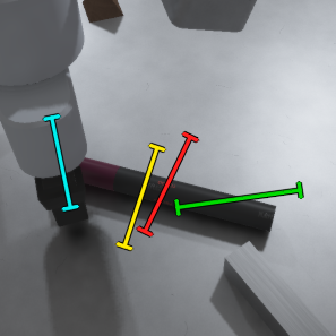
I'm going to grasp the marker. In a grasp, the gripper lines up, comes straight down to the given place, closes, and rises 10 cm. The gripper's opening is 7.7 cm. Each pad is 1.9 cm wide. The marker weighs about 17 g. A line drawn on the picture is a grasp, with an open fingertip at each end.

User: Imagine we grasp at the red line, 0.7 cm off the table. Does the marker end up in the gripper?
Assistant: Yes.
